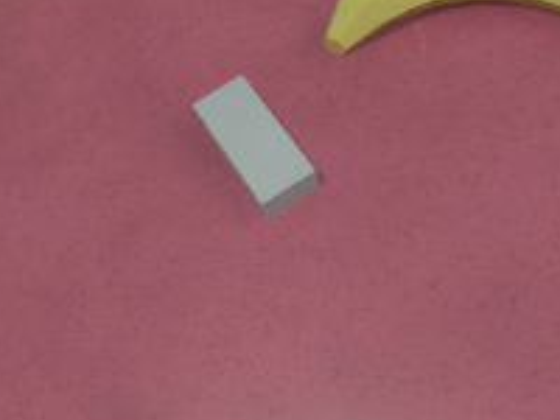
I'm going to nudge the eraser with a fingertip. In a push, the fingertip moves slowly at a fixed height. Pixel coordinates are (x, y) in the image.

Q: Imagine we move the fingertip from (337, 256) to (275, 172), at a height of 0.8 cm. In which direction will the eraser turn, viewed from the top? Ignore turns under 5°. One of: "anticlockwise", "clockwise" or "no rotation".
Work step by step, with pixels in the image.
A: In the image, it goes mostly up.
The center of mass is at (254, 144).
The push's line passes through the center of mass.
Pushing up, through the center of mass, slides it with almost no turn.
Answer: no rotation
